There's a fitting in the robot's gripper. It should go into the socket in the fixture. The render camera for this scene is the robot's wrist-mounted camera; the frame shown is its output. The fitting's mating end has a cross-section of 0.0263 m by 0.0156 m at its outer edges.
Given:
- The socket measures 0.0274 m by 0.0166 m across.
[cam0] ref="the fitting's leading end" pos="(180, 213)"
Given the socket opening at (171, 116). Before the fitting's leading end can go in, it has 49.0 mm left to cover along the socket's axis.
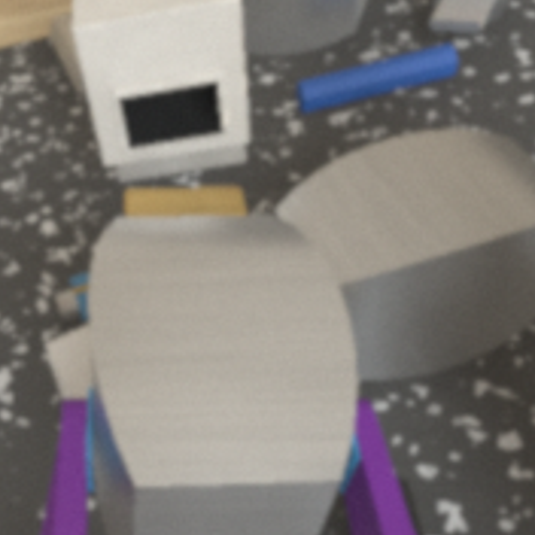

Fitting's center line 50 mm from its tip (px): (204, 376)
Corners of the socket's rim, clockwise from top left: (118, 98), (218, 80), (223, 133), (128, 149)
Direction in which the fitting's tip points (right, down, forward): [-0.03, -0.76, 0.64]
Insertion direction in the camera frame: [0.00, -0.77, 0.64]
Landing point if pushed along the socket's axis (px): (169, 100)
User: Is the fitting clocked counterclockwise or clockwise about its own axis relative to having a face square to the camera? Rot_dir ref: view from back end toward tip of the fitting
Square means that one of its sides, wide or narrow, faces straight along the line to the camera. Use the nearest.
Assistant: Clockwise
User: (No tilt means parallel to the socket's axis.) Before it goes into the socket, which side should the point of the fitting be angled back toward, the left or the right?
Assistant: It should be angled back toward the right.
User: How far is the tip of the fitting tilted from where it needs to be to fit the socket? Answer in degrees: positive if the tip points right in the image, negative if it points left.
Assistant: -2°
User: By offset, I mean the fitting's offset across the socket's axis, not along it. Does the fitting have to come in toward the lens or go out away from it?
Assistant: out
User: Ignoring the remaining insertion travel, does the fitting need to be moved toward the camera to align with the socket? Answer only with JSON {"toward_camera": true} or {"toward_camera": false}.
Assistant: {"toward_camera": false}
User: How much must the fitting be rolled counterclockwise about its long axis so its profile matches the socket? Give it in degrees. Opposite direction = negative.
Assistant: 11
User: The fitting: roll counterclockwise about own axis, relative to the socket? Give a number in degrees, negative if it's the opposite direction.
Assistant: -11
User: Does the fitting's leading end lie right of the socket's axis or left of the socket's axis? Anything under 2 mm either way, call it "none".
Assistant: none
